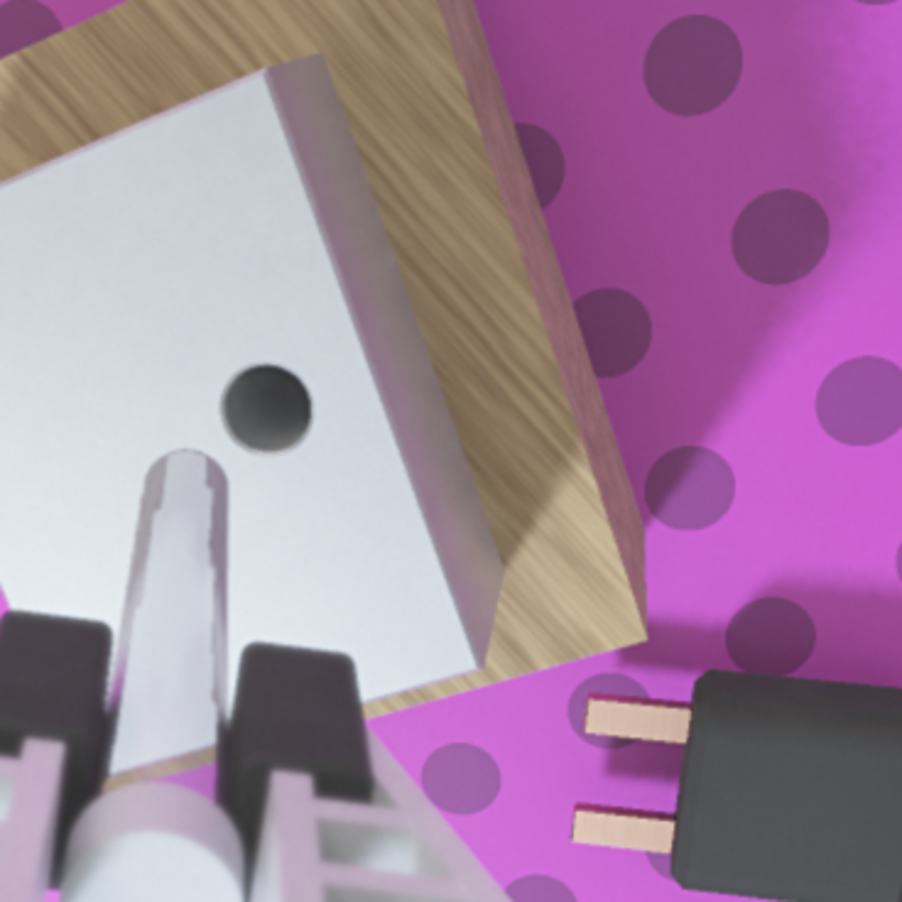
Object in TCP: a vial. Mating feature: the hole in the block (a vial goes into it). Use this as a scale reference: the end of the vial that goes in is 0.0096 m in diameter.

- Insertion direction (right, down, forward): [0.24, -0.38, 0.89]
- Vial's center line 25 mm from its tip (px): (179, 566)
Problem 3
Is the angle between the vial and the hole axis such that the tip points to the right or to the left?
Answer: Left
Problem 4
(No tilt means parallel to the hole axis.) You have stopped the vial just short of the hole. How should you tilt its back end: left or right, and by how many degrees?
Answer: Left, 12°
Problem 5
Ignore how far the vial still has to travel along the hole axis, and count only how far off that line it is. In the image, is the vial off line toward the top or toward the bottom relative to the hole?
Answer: Toward the bottom
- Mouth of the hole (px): (267, 409)
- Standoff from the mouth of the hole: 34 mm
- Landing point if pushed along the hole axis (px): (248, 417)
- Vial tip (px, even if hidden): (186, 489)
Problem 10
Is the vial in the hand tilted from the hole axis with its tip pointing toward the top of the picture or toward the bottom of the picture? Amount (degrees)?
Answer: Up, 1 degree
